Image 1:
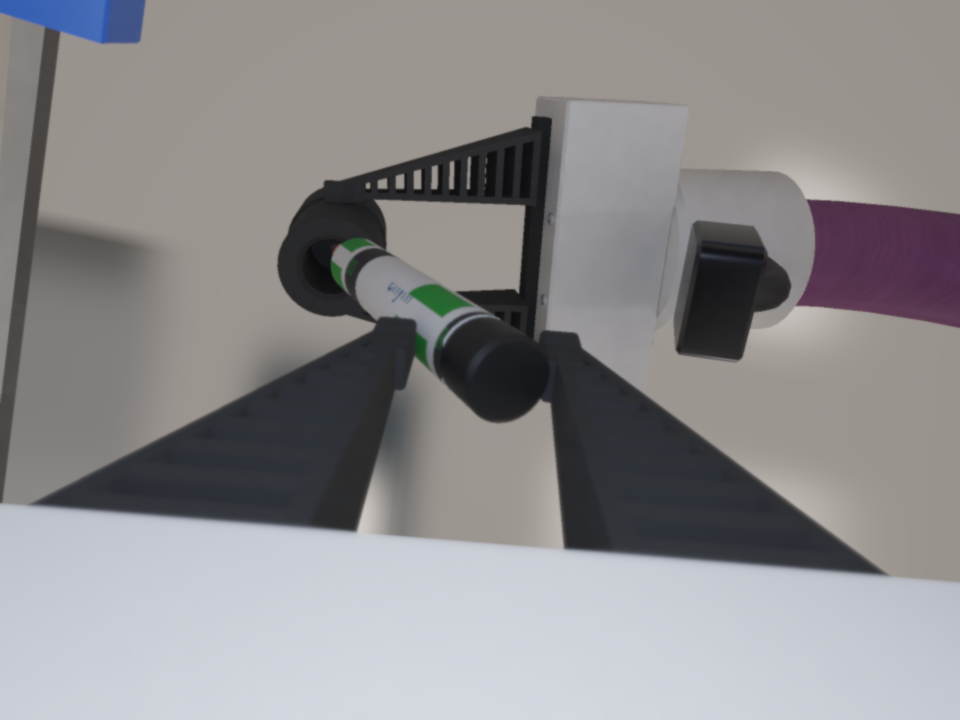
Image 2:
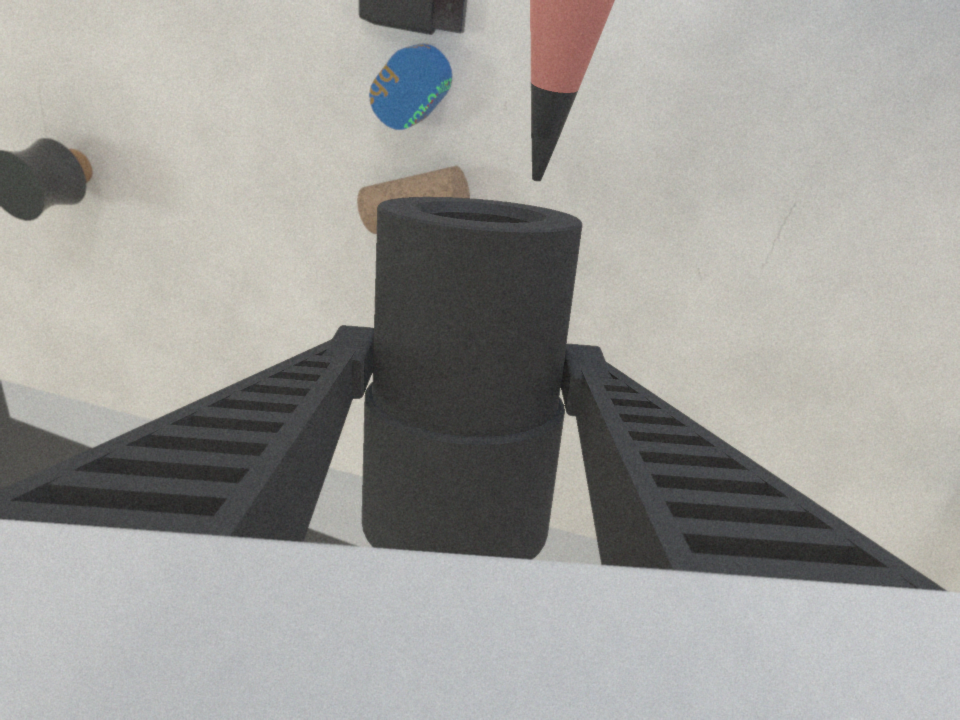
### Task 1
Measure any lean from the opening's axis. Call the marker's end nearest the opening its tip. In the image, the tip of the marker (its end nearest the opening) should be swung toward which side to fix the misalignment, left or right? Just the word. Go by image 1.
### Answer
right
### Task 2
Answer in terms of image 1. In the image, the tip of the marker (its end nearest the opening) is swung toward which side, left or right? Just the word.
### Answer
left
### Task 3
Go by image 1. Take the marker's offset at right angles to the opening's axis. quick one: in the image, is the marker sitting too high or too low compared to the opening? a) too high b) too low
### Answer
a
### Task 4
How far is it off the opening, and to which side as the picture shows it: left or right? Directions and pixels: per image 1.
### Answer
2.4 mm to the right
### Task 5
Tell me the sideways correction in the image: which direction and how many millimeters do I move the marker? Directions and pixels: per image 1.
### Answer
Left, 2.4 mm
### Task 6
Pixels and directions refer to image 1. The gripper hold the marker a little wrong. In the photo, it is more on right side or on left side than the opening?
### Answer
Right side
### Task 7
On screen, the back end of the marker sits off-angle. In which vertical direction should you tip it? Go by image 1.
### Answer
Down
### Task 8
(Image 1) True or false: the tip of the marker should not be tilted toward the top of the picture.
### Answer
False
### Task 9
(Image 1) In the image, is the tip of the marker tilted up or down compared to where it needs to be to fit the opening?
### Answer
down
